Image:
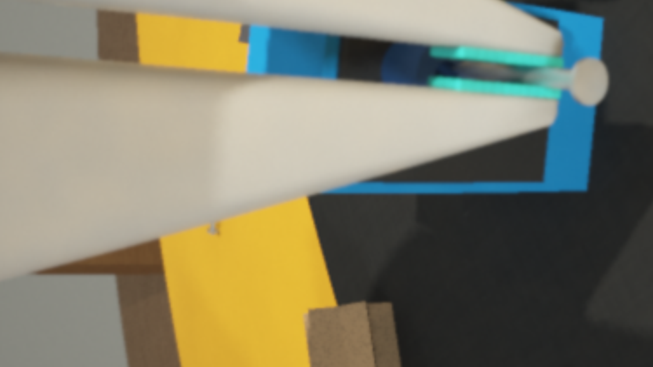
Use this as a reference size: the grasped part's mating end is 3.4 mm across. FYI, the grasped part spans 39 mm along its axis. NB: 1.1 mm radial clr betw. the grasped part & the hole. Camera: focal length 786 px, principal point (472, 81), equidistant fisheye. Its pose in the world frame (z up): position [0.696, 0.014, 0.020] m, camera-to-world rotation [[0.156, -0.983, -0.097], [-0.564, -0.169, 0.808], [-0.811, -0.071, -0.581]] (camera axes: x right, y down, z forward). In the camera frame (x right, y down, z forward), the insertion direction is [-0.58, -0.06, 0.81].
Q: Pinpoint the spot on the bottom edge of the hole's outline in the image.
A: (445, 88)

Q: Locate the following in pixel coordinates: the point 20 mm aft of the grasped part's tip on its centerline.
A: (516, 74)

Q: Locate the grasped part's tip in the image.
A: (452, 68)

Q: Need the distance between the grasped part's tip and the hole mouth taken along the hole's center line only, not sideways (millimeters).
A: 2

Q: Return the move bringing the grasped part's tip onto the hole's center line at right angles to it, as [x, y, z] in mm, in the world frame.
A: [-1.3, -0.1, 0.0]

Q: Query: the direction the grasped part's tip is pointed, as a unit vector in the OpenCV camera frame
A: [-0.58, -0.07, 0.81]

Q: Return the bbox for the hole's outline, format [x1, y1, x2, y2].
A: [435, 60, 458, 88]

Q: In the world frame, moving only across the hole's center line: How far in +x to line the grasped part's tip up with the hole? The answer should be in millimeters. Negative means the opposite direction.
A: -1

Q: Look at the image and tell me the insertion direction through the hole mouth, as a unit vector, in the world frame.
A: [-0.11, 0.99, 0.00]

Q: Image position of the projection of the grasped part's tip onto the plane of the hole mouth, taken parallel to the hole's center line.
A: (447, 67)
